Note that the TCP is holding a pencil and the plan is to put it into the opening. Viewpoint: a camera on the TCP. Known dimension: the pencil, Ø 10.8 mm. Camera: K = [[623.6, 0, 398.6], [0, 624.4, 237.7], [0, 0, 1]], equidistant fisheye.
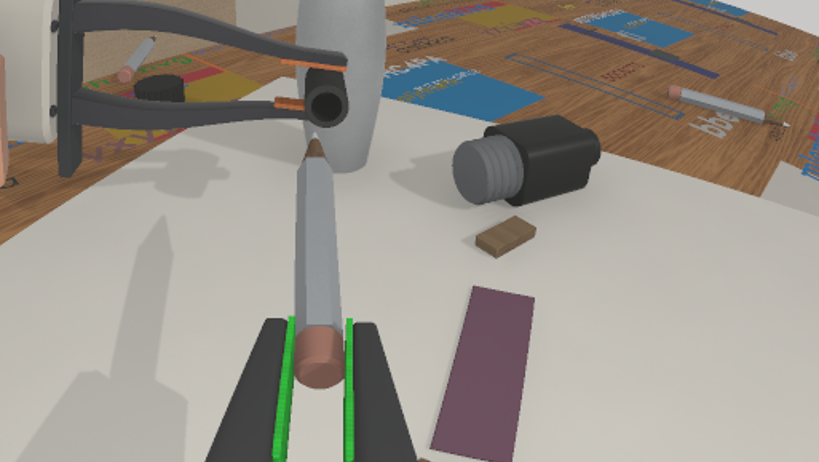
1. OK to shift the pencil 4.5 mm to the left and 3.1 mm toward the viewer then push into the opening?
Not yet. That move goes the wrong way. Tilt the pencil's back end 8° toward the viewer, pivoting on its leading end. Move the pencil 4.5 mm to the right and 3.1 mm toward the viewer. Then guide it straight in.
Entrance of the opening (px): (326, 107)
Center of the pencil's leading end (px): (314, 133)
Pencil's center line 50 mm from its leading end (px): (315, 222)
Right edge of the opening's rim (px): (342, 106)
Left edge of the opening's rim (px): (310, 107)
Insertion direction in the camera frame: [-0.13, -0.49, 0.86]
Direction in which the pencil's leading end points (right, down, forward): [-0.12, -0.62, 0.78]
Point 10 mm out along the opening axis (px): (327, 115)
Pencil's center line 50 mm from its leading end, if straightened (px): (316, 199)
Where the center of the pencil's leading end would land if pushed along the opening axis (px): (314, 116)
